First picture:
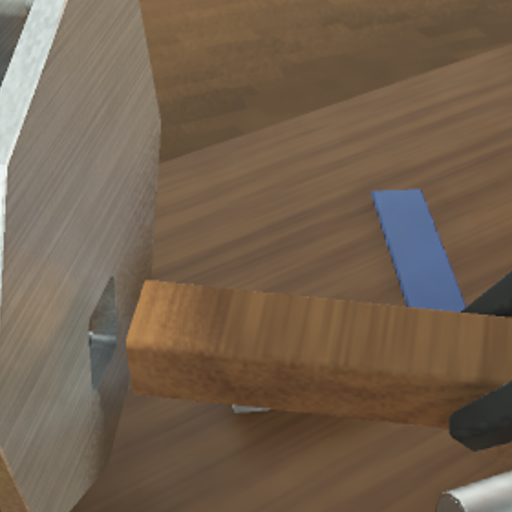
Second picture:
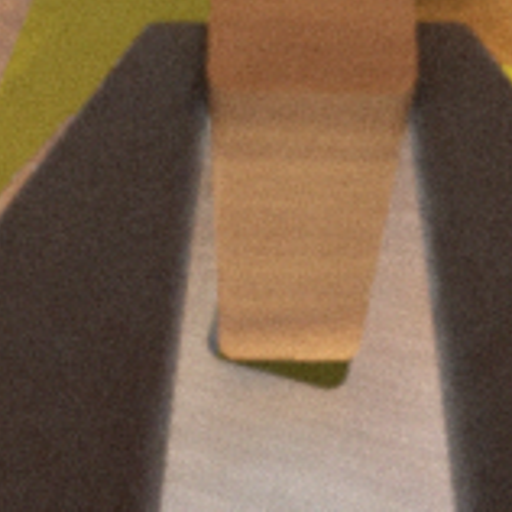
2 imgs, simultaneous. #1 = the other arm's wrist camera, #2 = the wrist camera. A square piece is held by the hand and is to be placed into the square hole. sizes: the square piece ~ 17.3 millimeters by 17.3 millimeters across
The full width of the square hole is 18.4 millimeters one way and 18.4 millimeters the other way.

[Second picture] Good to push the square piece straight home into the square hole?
Not yet. Roll the square piece 15 degrees clockwise, as seen from its back end. Then guide it straight in.
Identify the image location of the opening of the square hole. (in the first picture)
[103, 334]
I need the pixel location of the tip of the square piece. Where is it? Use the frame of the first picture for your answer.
[140, 336]
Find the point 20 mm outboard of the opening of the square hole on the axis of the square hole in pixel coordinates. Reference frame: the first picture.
[201, 344]
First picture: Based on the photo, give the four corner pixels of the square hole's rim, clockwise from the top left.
[113, 271], [117, 344], [92, 399], [87, 323]
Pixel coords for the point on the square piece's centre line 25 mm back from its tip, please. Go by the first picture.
[264, 350]
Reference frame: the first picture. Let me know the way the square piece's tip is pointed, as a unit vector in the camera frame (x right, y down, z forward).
[-0.99, -0.09, 0.09]
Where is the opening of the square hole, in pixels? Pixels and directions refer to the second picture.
[291, 302]
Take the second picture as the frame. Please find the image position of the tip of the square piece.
[290, 286]
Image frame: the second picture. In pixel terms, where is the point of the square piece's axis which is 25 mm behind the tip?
[295, 220]
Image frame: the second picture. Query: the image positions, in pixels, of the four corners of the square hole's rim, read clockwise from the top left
[241, 215], [377, 252], [343, 395], [201, 355]
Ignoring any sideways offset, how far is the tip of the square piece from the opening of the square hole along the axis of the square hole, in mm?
7.5 mm
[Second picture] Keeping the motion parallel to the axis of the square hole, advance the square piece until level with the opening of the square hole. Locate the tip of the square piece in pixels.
[289, 304]
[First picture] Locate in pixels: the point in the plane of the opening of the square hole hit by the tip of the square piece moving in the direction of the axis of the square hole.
[103, 333]
